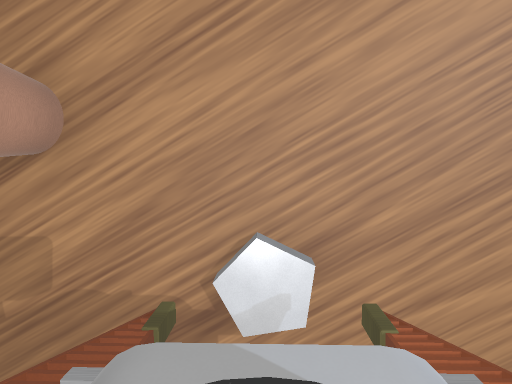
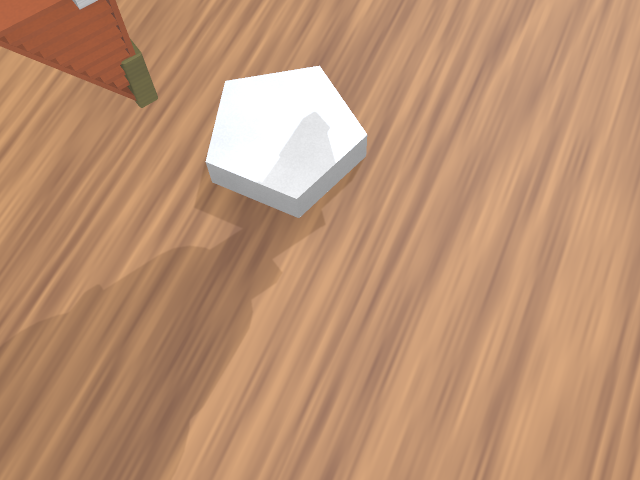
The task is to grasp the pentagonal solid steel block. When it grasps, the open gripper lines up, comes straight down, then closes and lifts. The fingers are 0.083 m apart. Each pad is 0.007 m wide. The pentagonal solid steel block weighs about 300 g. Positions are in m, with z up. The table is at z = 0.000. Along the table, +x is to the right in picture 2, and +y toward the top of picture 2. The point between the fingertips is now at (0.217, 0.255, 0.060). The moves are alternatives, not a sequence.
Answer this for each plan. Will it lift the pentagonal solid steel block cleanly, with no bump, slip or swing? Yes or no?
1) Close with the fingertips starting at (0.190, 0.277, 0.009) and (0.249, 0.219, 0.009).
Yes
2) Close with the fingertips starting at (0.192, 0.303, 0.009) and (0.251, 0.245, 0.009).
No
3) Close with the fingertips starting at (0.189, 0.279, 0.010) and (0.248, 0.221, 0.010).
Yes
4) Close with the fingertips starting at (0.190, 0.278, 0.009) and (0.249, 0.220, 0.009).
Yes
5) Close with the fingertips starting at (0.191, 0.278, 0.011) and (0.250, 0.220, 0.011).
Yes
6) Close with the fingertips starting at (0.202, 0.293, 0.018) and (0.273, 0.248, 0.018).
No
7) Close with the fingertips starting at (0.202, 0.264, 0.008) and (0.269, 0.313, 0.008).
No
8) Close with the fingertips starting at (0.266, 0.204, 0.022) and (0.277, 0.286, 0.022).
No
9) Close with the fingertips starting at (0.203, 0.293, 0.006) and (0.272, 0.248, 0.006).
No
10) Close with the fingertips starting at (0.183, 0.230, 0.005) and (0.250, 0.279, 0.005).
Yes
